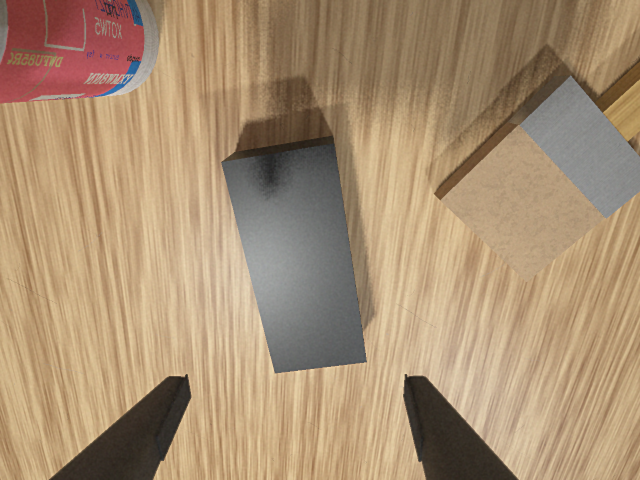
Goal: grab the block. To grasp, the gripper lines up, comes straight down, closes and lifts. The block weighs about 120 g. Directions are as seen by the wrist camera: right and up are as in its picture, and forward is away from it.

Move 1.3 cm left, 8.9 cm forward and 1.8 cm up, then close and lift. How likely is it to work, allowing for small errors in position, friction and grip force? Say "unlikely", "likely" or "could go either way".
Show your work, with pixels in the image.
Open fingertips: [221, 286] and [340, 285]
Their height above the table: 1.4 cm
Way in: a finger hits the block at [342, 304].
Answer: unlikely
